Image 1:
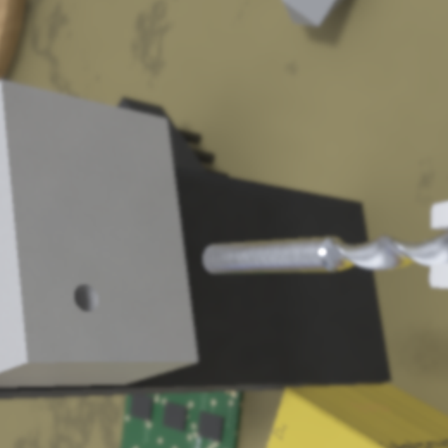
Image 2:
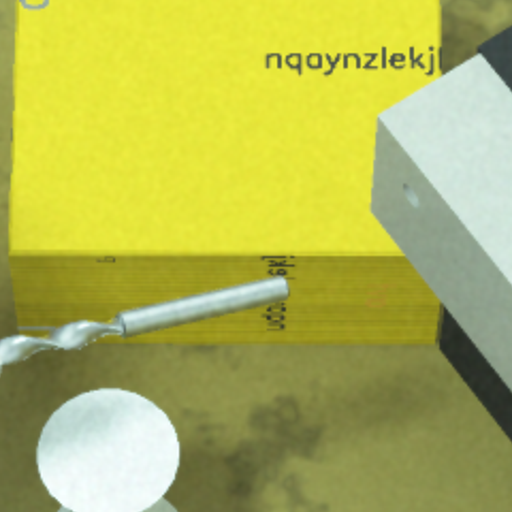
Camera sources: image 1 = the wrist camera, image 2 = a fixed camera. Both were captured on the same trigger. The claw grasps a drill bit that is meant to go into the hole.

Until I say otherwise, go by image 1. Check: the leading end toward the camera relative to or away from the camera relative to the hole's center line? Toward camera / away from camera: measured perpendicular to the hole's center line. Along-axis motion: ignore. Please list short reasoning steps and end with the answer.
Image 1: leading end at (214, 259), hole at (86, 298)
Image 2: leading end at (285, 287), hole at (411, 196)
Let g be the gap along the axis, d the offset away from image 1's camera, and s the offset downward in image 1
s ≈ 1.5 mm
In image 1 it looks 17.0 mm out along the axis: 0.62 g + 0.79 d - 0.01 s = 17.0
In image 2 it looks 22.4 mm out along the axis: 0.95 g + 0.22 d + 0.2 s = 22.4
Solving: g = 22.3 mm, d = 4.0 mm
So: away
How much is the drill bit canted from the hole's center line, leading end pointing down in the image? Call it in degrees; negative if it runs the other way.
-10
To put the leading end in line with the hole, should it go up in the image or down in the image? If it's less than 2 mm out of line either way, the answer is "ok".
ok
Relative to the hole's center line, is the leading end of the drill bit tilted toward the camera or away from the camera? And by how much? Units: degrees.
away, 16°
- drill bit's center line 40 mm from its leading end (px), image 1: (423, 250)
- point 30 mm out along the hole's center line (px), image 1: (229, 240)
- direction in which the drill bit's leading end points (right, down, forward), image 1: [-0.64, 0.00, 0.77]
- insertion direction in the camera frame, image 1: [-0.76, 0.24, 0.60]
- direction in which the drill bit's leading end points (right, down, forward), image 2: [0.92, -0.23, 0.31]
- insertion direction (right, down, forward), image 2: [0.82, -0.52, 0.23]
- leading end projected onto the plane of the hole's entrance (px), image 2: (410, 210)
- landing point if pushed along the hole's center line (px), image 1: (111, 299)
